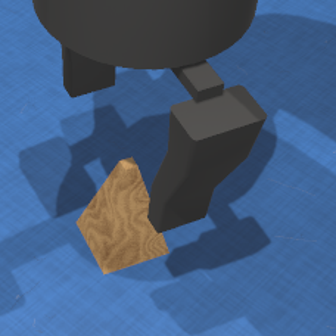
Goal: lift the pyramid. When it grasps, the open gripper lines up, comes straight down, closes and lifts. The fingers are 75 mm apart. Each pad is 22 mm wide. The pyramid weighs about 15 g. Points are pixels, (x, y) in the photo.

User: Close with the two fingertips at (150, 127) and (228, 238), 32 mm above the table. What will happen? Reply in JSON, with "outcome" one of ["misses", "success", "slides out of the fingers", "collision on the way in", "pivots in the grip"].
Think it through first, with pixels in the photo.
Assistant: Way in: clear.
Between the pads: nothing. They close 10 mm to the side of it.
Answer: {"outcome": "misses"}
